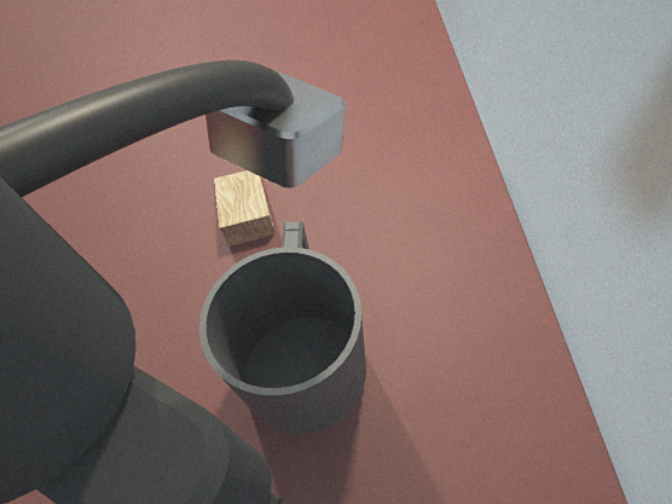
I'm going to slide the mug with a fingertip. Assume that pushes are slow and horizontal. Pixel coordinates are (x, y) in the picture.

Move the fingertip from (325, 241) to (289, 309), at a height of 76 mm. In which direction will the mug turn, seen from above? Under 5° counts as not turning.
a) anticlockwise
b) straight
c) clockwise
b
